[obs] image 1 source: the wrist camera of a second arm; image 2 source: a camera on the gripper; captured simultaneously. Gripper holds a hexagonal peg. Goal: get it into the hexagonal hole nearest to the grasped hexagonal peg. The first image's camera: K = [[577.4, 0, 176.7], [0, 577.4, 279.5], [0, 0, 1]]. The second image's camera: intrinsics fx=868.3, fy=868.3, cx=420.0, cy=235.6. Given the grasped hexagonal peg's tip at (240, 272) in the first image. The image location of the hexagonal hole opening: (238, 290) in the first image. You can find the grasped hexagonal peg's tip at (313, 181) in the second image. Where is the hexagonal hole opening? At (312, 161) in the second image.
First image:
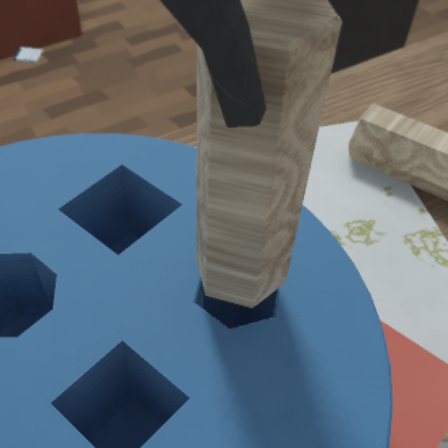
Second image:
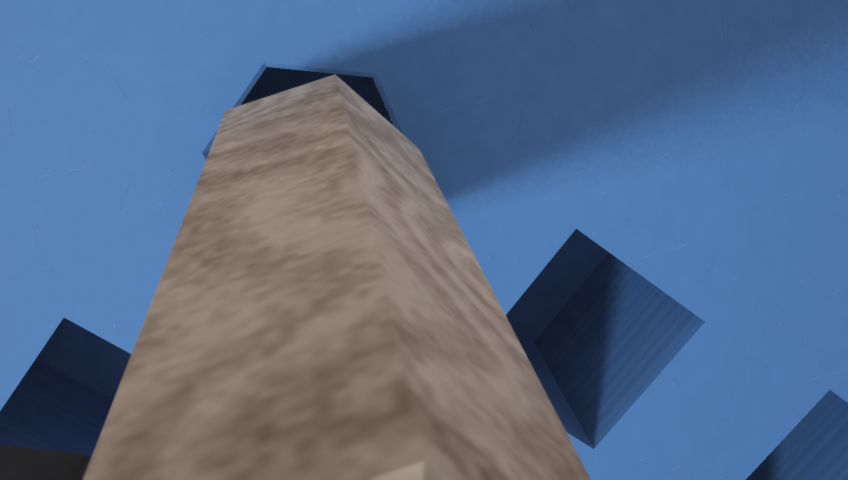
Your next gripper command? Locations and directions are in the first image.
Roll the hexagonal peg 24 deg clockwise, as seen from its back end. Then push it straight in.
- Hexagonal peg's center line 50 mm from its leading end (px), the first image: (249, 183)
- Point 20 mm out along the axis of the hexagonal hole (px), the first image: (241, 261)
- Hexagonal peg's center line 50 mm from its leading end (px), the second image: (319, 299)
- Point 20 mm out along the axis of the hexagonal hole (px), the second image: (314, 193)
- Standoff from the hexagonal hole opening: 0.0129 m
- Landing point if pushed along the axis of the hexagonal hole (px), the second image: (312, 161)
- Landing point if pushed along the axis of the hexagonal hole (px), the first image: (238, 290)
